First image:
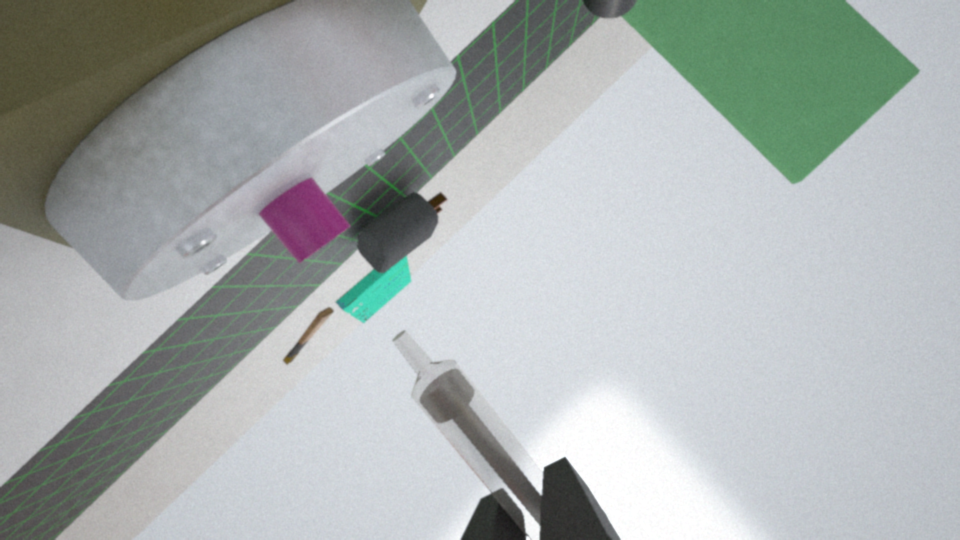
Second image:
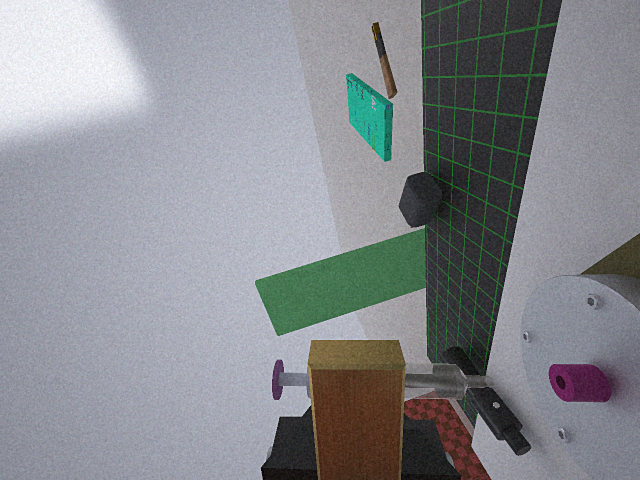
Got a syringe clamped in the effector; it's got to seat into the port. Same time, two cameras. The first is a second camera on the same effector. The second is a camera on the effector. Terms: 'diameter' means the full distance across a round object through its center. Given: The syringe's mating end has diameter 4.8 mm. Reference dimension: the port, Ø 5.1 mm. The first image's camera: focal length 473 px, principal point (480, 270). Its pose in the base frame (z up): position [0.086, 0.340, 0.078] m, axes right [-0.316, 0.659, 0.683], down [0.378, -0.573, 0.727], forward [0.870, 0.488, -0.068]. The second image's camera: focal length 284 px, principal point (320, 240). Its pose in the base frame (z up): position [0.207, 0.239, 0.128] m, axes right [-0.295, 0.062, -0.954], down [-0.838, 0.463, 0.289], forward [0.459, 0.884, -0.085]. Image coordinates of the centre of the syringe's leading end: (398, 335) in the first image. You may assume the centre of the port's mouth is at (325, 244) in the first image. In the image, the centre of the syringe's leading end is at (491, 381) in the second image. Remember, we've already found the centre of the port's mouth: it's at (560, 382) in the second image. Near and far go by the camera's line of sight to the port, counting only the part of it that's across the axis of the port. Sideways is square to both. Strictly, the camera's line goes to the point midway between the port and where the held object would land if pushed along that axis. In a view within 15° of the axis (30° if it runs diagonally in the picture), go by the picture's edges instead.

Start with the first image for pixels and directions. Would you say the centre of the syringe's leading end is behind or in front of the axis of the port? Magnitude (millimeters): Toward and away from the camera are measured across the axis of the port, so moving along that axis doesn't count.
0.0 mm

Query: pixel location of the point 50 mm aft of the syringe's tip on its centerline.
(519, 485)

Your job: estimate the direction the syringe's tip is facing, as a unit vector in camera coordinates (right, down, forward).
[-0.57, -0.79, -0.22]

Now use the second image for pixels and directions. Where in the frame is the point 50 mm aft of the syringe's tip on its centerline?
(367, 380)

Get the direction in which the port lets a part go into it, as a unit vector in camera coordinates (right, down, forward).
[1.00, -0.03, -0.09]

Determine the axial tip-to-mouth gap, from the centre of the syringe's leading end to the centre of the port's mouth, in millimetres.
26.1 mm

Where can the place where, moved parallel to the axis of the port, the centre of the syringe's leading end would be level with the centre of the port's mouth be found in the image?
(560, 382)

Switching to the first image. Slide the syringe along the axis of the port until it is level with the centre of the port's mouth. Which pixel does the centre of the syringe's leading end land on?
(325, 244)

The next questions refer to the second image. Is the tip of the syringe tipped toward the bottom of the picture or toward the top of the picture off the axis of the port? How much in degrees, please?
0.0°

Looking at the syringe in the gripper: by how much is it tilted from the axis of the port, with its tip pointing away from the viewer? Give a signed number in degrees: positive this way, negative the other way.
0.0
